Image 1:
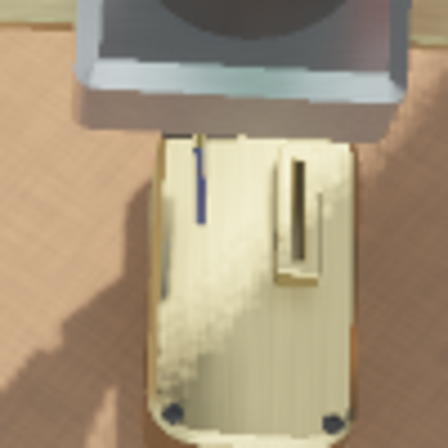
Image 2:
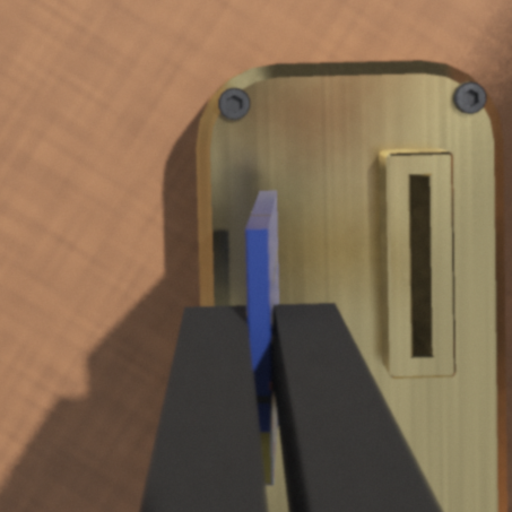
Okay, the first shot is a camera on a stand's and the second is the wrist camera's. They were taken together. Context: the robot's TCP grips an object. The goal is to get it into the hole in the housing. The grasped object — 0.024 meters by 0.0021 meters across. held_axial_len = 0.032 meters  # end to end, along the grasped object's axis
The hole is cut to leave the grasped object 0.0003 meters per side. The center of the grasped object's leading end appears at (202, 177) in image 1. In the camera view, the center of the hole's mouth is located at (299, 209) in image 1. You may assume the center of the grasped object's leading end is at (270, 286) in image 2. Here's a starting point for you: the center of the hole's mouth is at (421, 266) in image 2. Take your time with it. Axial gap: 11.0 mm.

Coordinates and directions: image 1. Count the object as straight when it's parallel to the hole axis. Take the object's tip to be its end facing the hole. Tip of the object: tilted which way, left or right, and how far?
5° to the right
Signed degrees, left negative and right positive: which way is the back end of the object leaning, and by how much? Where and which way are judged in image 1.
-5°
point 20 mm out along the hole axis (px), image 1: (309, 162)
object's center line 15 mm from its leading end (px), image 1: (201, 141)
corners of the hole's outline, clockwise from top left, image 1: (293, 158), (306, 159), (304, 260), (291, 260)
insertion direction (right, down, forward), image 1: [0.05, 0.44, 0.90]
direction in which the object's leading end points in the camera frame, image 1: [0.15, 0.45, 0.88]
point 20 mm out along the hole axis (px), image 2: (459, 299)
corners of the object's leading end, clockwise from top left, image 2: (259, 190), (276, 190), (280, 381), (264, 381)
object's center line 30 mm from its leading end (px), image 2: (260, 352)
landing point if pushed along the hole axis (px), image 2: (265, 269)
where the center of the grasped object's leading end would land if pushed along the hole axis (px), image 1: (198, 203)
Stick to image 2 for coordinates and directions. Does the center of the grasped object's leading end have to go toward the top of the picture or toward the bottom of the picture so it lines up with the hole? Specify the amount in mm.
0 mm
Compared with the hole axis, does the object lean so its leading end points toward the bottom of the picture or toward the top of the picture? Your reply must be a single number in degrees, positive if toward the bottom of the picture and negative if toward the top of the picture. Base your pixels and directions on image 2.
0
